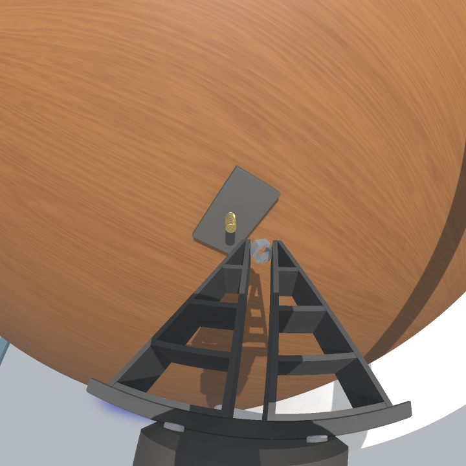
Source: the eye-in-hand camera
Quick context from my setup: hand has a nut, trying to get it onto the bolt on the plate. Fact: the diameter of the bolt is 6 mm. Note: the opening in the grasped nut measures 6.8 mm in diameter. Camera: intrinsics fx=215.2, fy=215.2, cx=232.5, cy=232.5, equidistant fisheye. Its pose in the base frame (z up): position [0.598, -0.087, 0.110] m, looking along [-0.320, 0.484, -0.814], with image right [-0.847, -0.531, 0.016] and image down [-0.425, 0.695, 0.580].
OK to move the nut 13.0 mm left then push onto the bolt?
Not yet. Swing the nut's back end 16° left and 5° away from the camera, pivoting on its leading end. Then make that move, and guide it straight on.
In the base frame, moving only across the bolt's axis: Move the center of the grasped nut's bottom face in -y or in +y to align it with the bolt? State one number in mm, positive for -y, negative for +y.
-7.7
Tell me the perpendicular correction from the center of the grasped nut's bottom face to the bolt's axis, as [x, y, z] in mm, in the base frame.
[10.5, 7.7, 0.0]
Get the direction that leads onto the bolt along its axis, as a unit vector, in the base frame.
[0.00, 0.00, -1.00]
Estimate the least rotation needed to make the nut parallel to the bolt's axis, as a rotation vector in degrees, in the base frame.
[-14, 10, 0]
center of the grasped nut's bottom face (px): (259, 247)
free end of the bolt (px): (230, 228)
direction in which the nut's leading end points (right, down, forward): [-0.28, -0.45, 0.84]
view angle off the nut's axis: 40°
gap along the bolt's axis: 17.4 mm
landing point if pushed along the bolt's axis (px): (255, 226)
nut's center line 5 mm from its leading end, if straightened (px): (260, 255)
